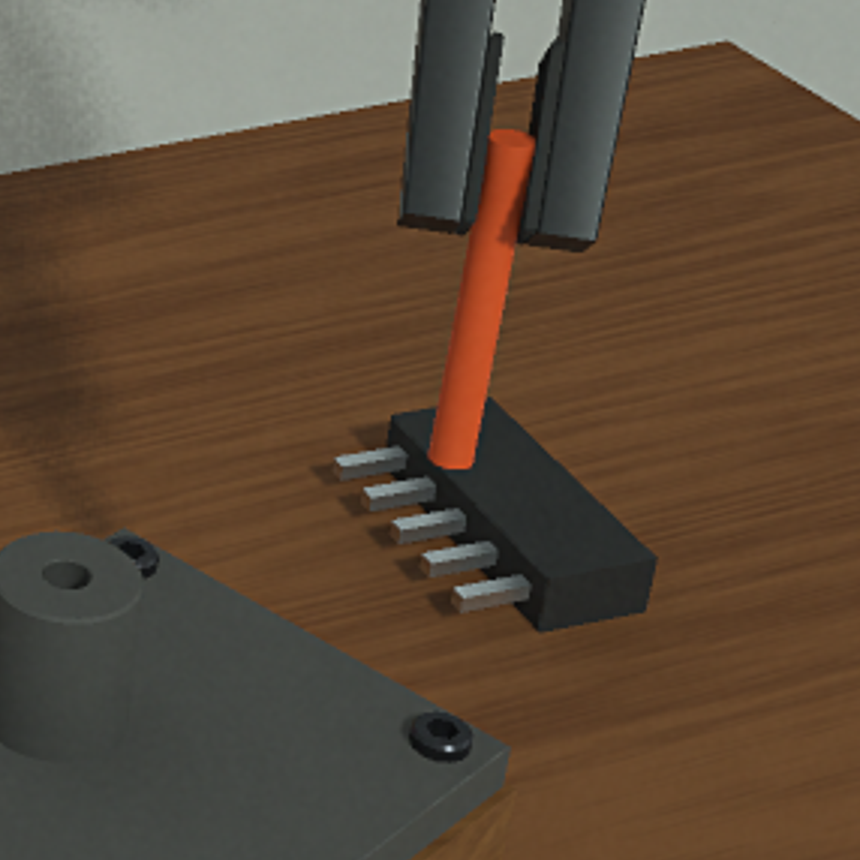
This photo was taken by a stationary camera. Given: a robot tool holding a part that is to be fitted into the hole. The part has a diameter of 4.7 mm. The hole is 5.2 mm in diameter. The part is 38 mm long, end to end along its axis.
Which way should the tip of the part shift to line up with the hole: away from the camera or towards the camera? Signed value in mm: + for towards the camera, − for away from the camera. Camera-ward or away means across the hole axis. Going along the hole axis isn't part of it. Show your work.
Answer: Lower end at (450, 458), hole at (66, 574)
Gap along the axis ≈ 12.0 mm
Pushed straight in, it lands at (434, 549)
Its miss has a component of 81.6 px away from the camera
Scale that way ≈ 5.32 px/mm
Offset = 81.6 / 5.32 = 15.3 mm
=> +15.3
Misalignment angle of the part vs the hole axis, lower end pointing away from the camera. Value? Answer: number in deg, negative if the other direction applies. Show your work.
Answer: Lower end at (450, 458)
30 mm back along its center line: (498, 208)
If it were straight, that would be at (492, 216)
The difference has a component of 9.3 px away from the camera
At about 4.57 px/mm, that's 9.3 / 4.57 = 2.0 mm
Its tail end leans asin(2.0 / 30) = 4° that way, so its lower end points towards the camera
=> -4
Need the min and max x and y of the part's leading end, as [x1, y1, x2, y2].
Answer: [428, 447, 472, 469]
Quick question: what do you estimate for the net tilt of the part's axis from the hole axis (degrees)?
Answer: 4°
